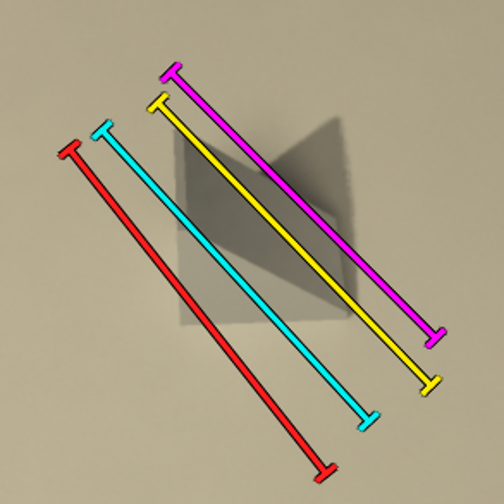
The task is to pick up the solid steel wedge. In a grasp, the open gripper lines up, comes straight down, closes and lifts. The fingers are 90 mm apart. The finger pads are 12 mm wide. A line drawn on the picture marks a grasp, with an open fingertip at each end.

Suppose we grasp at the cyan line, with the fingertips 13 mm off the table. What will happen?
It's held firmly, and lifts cleanly.
